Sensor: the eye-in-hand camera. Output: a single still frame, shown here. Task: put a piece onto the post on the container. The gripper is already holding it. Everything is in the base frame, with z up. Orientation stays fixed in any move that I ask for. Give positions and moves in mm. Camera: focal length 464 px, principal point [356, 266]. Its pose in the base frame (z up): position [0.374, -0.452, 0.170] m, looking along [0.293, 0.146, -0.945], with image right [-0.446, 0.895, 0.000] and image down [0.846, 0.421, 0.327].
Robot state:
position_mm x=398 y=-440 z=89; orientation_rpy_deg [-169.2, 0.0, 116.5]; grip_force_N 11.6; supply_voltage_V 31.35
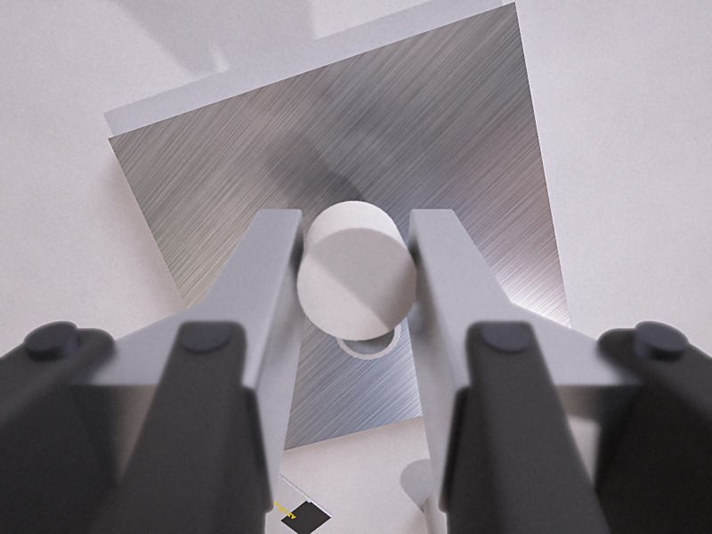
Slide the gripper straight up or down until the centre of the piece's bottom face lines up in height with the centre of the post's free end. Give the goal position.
x=398 y=-440 z=87
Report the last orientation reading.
[-169.2, 0.0, 116.5]
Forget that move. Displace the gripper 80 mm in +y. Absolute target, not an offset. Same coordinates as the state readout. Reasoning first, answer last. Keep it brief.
Now at x=398 y=-440 z=89
Move by x=0 y=80 z=0
x: 398 + 0 = 398
y: -440 + 80 = -360
z: 89 + 0 = 89
=> x=398 y=-360 z=89
